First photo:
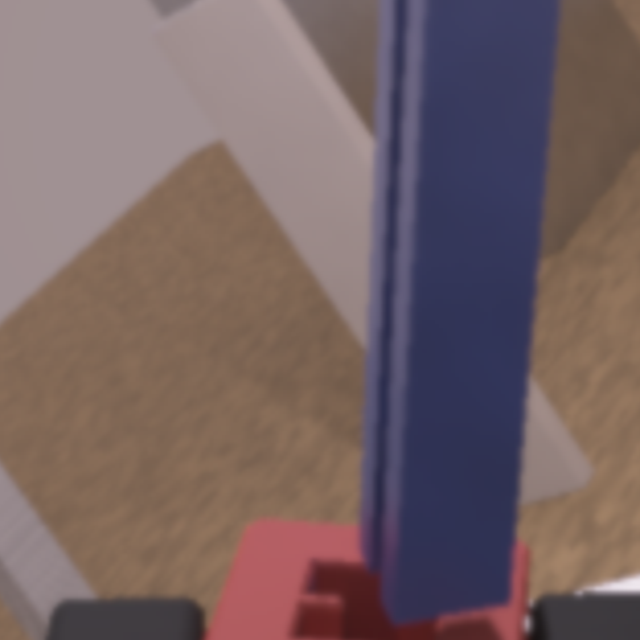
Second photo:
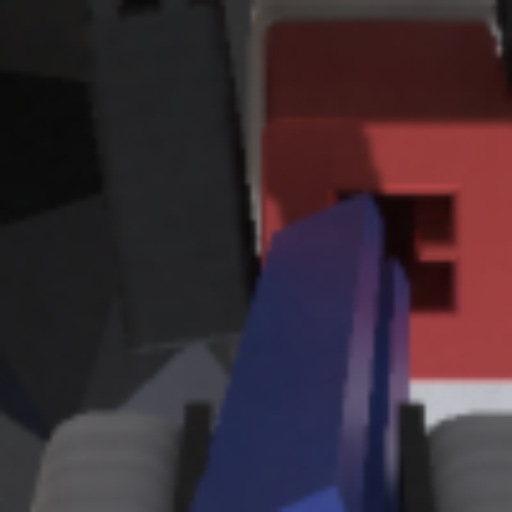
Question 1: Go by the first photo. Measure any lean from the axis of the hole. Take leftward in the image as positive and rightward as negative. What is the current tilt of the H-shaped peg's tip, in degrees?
1.6°

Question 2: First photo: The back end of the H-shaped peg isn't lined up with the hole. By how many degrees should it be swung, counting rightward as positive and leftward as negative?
-1.6°

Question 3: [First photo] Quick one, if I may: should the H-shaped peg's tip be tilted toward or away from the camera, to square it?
Toward

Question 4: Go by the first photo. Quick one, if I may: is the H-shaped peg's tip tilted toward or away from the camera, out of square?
Away

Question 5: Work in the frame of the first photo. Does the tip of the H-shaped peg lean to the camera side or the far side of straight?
It leans to the far side, by 6.4°.

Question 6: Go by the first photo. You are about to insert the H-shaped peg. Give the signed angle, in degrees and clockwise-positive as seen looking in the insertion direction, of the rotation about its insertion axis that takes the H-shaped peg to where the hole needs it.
+23.6°

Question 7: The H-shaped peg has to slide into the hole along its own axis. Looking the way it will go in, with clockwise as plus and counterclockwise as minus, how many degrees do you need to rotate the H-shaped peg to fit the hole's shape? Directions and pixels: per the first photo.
+23.6°

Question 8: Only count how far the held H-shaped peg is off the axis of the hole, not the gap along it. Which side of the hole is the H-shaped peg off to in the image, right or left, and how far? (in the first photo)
Right, 4 mm

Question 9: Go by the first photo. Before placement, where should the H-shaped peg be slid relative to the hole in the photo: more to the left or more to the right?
It should be slid more to the left.

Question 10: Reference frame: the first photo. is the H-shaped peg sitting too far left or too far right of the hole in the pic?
too far right
